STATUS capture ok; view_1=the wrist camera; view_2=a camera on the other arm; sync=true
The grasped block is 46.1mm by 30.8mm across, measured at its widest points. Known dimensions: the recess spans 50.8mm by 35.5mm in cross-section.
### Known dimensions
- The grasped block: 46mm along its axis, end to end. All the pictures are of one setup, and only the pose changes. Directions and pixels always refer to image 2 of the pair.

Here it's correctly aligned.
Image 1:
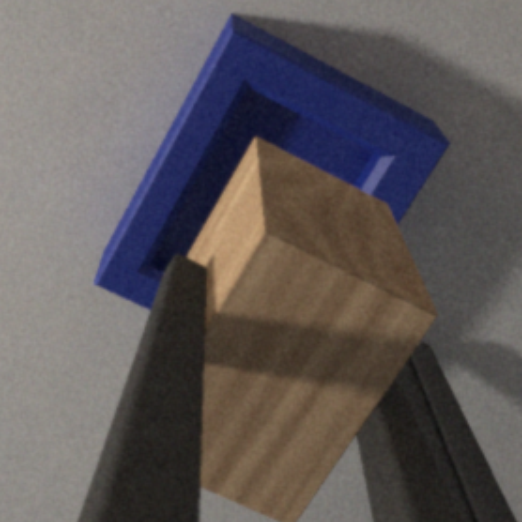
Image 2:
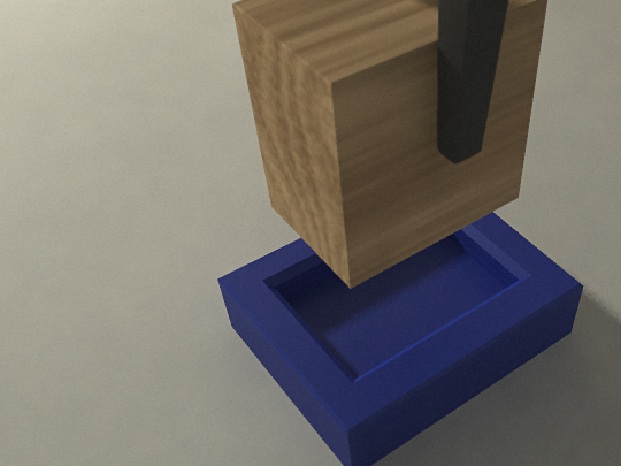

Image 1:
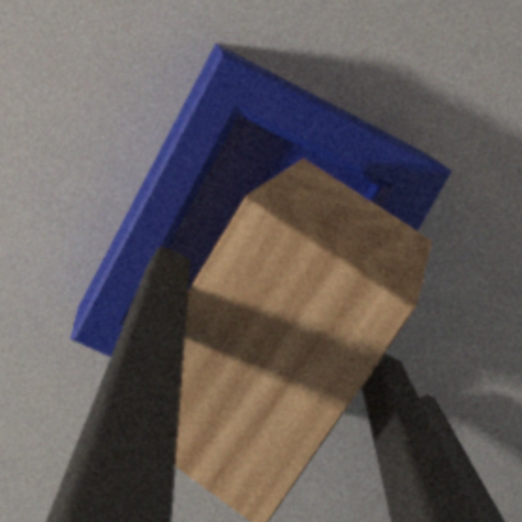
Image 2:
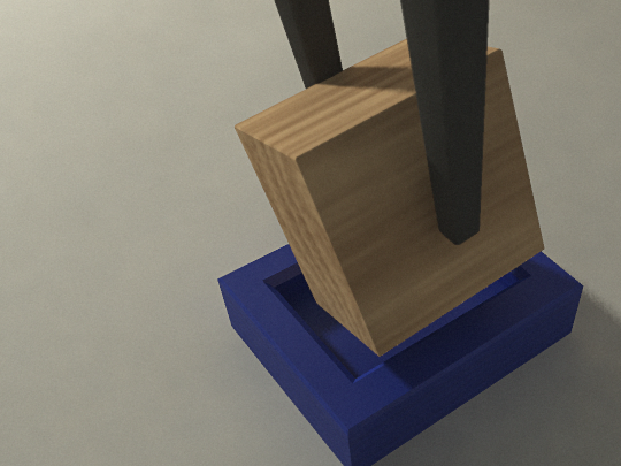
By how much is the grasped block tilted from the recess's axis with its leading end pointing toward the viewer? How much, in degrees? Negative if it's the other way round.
13

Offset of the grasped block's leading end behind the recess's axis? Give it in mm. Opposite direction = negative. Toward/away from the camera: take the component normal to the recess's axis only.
-8.4

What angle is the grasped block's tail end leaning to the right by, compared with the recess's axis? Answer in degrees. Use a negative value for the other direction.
-17
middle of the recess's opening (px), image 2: (398, 278)
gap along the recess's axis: 9.1 mm

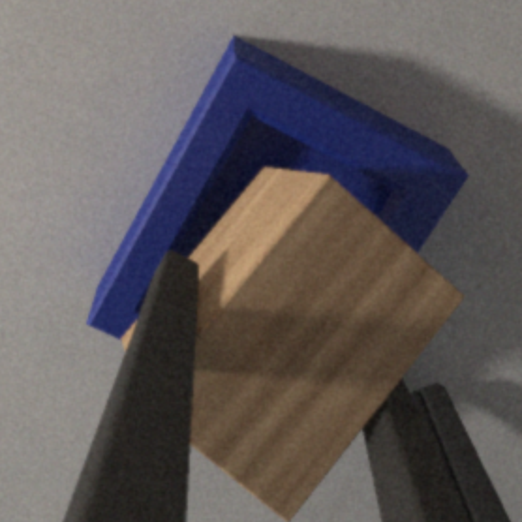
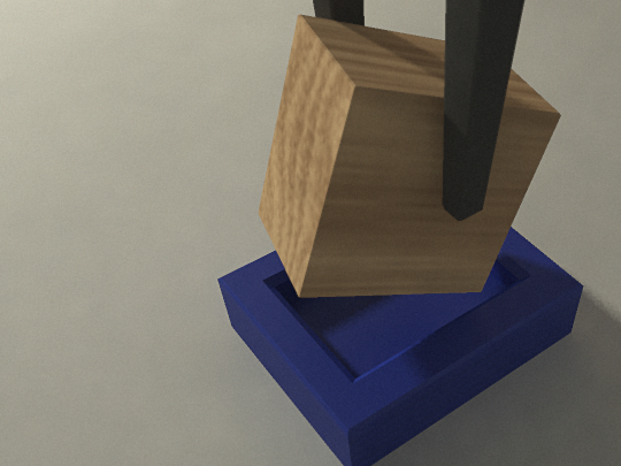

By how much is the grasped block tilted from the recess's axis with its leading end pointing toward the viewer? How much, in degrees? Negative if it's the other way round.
11

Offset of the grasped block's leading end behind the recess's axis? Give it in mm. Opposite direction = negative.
-2.6

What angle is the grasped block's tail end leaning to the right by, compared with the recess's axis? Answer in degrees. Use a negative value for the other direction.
18
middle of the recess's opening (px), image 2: (398, 278)
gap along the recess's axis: 11.3 mm

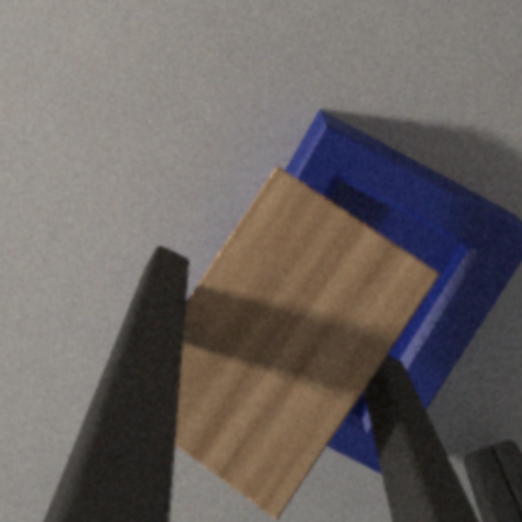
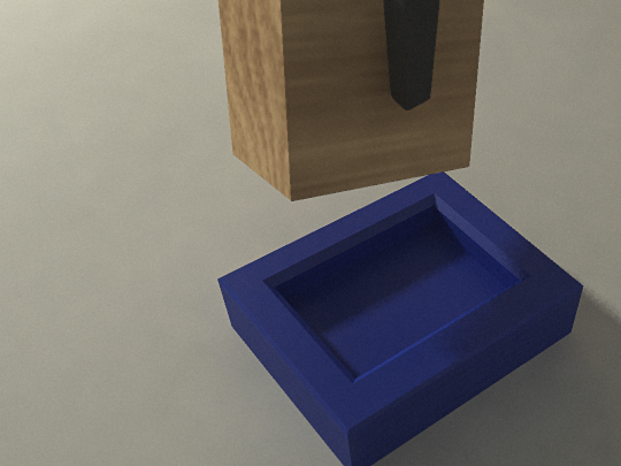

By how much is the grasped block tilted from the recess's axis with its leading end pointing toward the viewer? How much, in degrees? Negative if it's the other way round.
18

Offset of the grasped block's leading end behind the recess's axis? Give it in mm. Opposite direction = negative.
14.4

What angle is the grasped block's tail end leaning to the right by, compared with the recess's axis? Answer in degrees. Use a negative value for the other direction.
3
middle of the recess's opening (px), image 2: (398, 278)
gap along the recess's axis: 25.0 mm

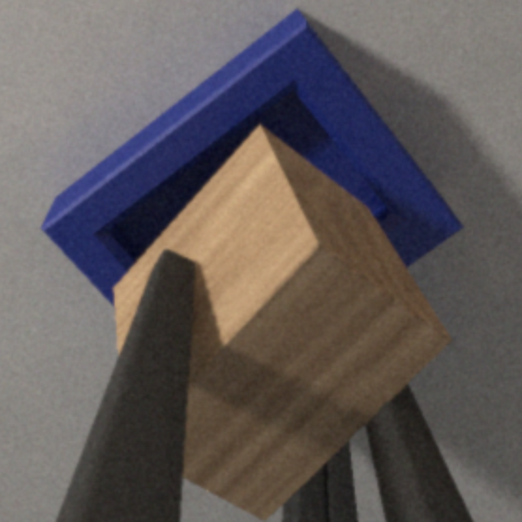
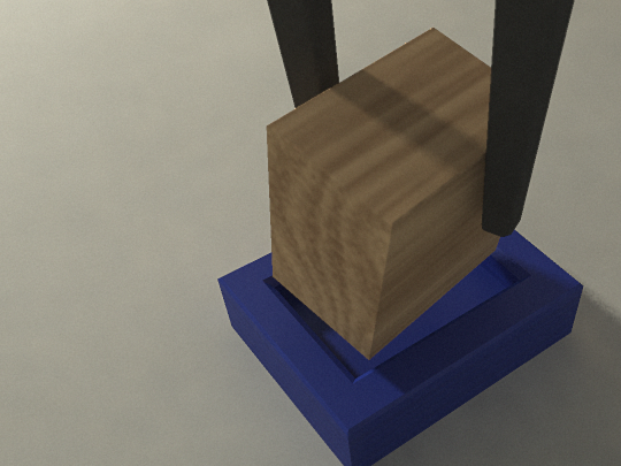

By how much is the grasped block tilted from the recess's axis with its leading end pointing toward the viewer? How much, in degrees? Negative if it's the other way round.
-7

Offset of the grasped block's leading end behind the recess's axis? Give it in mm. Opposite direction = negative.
-1.6

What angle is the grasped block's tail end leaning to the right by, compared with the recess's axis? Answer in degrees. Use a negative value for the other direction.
7
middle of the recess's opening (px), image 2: (398, 278)
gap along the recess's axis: 6.8 mm
